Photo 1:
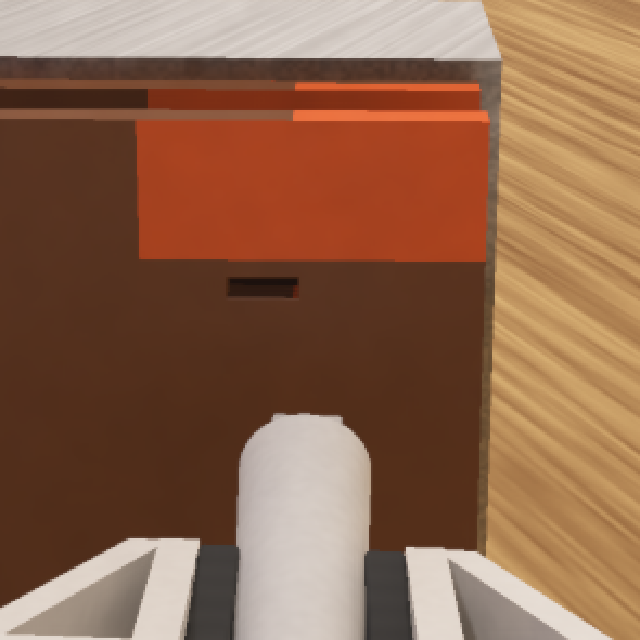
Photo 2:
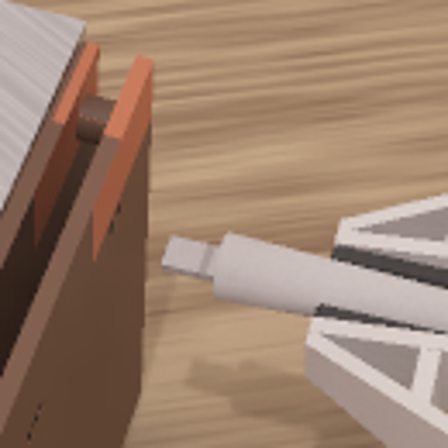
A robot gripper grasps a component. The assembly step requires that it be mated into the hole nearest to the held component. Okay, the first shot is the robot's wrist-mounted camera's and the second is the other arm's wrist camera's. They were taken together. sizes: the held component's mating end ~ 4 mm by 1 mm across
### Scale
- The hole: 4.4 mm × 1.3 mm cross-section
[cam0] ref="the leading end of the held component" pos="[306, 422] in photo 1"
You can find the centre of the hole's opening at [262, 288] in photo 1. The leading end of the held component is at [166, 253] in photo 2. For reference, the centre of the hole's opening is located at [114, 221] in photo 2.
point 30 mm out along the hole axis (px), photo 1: [233, 575]
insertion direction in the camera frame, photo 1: [0.01, -0.25, 0.97]
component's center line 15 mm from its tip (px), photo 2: [302, 284]
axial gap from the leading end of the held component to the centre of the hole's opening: 5 mm
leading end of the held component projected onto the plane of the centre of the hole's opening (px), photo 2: [121, 240]
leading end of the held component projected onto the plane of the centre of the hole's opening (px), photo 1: [308, 382]

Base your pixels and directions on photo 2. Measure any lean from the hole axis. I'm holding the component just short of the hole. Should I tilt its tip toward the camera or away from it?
Toward the camera.

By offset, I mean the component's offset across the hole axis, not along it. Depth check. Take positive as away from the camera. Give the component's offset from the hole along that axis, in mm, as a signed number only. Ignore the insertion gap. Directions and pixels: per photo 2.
+7

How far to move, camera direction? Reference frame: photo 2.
7 mm toward the camera.

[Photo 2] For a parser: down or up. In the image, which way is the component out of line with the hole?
down

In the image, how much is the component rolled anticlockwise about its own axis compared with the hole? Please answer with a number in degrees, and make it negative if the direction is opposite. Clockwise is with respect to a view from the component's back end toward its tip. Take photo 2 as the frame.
-2

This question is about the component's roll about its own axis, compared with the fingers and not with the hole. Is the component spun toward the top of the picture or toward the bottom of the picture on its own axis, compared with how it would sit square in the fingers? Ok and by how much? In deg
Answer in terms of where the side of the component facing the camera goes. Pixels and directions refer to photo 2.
0°

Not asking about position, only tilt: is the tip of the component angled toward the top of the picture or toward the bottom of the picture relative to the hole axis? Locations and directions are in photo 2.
down

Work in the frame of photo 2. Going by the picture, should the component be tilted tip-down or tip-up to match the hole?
tip-up

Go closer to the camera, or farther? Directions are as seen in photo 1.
Closer.

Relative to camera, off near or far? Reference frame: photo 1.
Far
